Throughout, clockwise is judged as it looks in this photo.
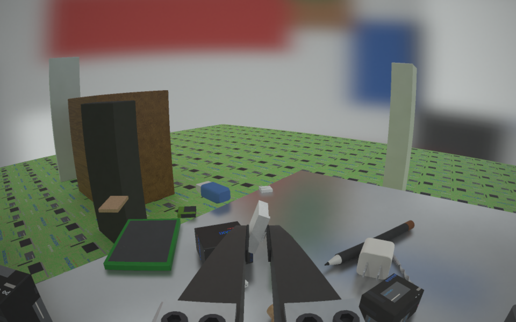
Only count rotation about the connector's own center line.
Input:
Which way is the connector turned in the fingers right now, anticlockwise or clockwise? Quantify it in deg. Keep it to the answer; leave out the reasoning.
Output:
19.9 degrees clockwise
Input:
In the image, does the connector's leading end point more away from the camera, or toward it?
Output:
Away
